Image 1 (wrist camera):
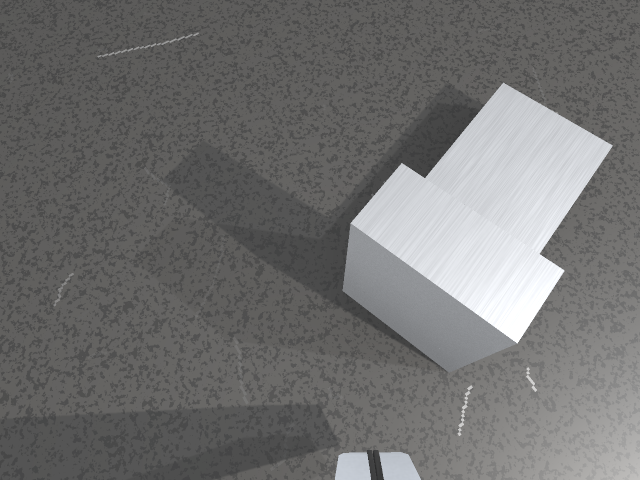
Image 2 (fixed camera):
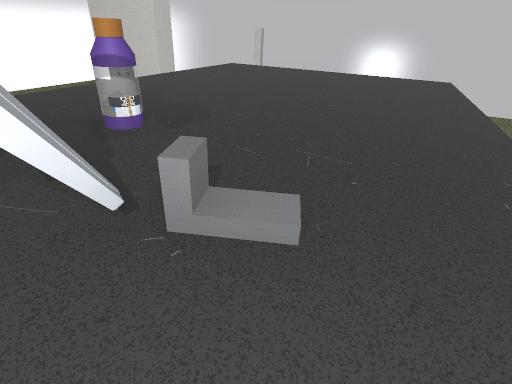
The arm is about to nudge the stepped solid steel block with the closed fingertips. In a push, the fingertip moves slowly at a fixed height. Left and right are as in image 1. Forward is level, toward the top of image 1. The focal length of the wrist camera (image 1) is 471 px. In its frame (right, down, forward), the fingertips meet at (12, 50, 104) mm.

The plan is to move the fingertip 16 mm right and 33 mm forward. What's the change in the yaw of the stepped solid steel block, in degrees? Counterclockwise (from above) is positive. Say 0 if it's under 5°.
0
